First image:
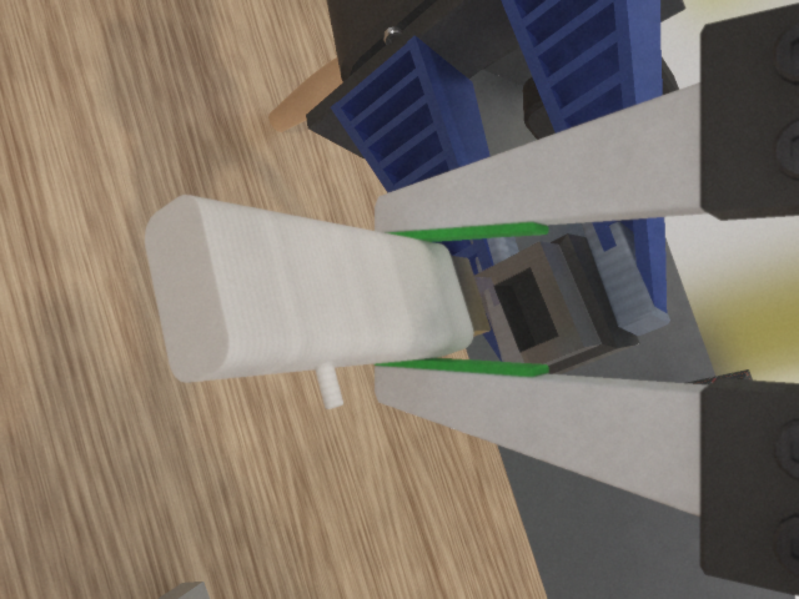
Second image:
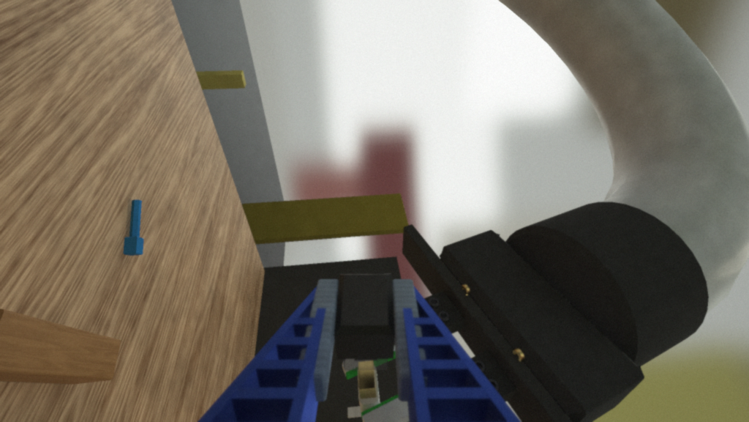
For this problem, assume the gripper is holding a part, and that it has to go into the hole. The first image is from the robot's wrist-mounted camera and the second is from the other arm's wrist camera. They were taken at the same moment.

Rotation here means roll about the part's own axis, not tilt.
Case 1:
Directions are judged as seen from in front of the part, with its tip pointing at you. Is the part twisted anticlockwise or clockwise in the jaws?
Clockwise
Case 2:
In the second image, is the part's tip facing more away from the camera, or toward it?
Toward
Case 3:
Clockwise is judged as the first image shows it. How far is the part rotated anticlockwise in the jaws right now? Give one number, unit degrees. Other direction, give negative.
20
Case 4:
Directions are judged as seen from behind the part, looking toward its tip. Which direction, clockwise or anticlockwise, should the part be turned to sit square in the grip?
Clockwise
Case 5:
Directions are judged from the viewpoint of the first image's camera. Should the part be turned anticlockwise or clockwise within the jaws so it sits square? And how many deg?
Clockwise, 20°
